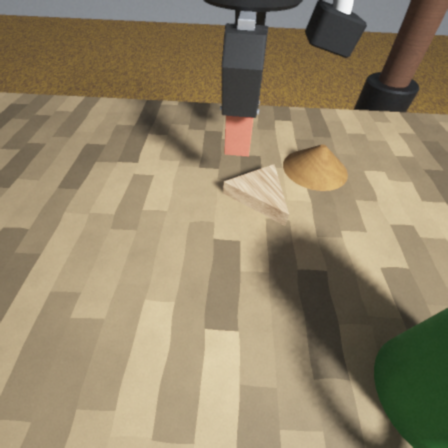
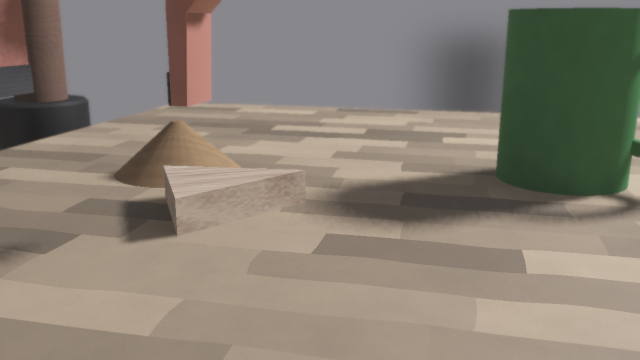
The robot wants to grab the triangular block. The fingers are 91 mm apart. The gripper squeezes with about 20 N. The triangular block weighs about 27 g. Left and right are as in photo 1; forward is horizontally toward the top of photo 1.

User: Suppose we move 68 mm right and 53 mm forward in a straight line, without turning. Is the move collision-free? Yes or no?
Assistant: Yes
